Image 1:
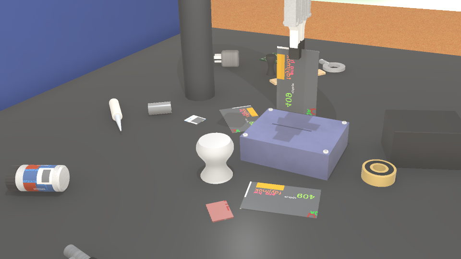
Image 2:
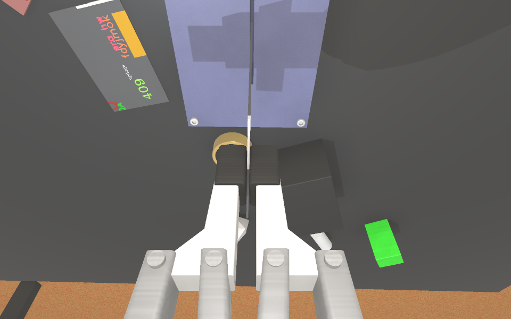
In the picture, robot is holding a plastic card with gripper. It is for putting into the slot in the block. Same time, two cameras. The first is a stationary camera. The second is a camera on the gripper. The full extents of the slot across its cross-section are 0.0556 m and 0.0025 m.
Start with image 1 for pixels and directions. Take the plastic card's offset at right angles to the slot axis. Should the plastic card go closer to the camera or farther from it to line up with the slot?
Farther

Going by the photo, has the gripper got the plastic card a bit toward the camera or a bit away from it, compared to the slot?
A bit toward the camera, 2.2 mm.

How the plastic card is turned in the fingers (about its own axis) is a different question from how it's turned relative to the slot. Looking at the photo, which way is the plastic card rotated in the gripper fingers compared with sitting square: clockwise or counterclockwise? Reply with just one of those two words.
clockwise

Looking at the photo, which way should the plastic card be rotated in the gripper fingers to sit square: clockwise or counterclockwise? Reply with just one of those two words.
counterclockwise

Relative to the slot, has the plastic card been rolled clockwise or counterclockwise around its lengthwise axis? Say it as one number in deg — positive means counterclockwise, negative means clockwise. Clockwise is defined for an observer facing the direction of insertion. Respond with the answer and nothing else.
-1

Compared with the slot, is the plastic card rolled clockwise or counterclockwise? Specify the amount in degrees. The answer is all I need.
1 deg clockwise

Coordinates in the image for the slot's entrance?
[291, 127]

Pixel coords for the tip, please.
[295, 112]

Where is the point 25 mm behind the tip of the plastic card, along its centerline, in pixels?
[296, 94]

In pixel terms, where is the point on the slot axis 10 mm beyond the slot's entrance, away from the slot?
[291, 120]

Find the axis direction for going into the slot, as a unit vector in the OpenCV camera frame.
[0.04, 0.89, 0.46]

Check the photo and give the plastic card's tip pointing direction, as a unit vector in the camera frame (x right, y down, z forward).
[0.04, 0.89, 0.46]

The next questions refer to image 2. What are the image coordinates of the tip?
[250, 70]

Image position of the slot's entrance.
[251, 45]

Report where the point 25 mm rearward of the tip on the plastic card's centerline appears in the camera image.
[250, 92]

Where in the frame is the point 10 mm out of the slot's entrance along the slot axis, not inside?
[251, 51]

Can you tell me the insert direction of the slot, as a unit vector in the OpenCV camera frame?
[0.00, -0.70, 0.72]

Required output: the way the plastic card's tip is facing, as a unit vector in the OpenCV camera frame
[0.00, -0.70, 0.72]

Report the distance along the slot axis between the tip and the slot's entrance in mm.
23.4 mm

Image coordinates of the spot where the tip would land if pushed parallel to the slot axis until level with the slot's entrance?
[251, 53]

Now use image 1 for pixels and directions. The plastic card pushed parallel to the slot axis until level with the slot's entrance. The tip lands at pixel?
[295, 128]

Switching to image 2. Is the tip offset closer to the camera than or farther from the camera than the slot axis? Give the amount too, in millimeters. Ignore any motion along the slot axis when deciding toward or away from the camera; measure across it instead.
5.5 mm farther

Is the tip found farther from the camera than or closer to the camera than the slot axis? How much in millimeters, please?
5.5 mm farther
